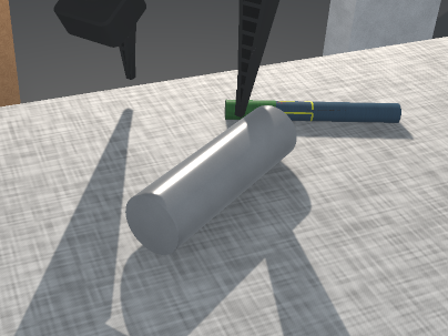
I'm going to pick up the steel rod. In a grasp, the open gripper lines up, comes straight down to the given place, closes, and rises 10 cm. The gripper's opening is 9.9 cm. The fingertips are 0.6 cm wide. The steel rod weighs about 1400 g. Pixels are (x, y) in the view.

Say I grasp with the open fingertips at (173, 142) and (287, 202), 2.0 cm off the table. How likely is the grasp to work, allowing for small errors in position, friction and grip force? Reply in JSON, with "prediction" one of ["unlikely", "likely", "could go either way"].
{"prediction": "could go either way"}
